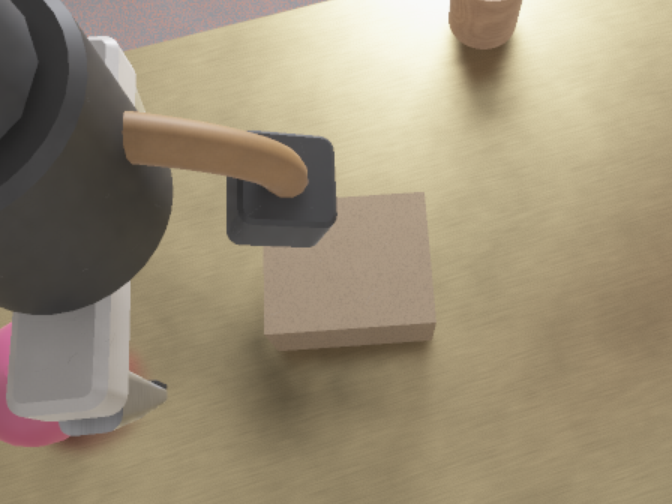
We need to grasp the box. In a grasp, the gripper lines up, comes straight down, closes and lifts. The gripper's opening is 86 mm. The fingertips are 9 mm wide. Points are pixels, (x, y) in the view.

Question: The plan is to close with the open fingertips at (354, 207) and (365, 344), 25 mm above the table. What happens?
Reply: It's held firmly, and lifts cleanly.
